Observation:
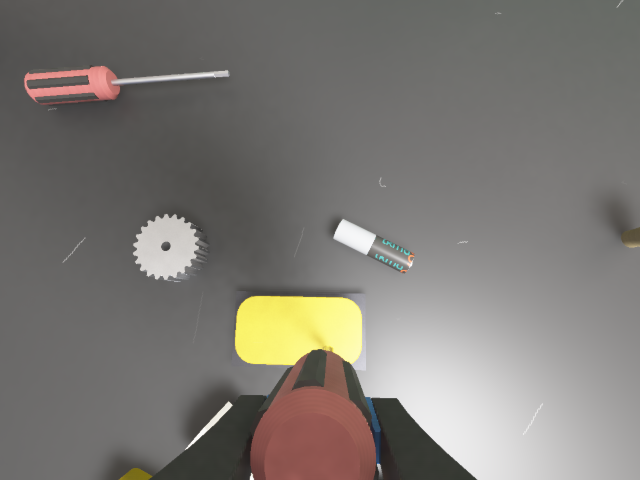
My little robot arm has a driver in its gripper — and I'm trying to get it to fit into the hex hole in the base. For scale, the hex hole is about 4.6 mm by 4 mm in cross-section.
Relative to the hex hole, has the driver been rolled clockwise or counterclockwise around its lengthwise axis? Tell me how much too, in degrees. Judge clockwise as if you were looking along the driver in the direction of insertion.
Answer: Can't tell exactly from this view: probably between 16° clockwise and 17° counterclockwise. I'd look again from closer, or from another side.

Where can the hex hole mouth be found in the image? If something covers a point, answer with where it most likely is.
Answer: (329, 350)

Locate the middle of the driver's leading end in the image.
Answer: (325, 349)

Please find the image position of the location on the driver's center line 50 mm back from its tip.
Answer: (323, 364)

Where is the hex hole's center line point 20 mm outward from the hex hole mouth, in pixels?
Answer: (329, 355)

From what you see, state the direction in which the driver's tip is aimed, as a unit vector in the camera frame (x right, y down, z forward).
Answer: [0.03, 0.19, 0.98]

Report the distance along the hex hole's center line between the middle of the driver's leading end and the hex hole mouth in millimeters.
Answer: Hard to tell when looking along the axis: roughly 0 to 17 mm. A look from the side would settle it.

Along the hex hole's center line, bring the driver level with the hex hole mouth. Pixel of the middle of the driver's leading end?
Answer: (325, 348)

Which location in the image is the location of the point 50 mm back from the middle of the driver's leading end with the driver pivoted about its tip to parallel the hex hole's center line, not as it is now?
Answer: (323, 364)

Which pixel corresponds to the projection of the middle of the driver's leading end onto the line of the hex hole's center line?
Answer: (329, 351)
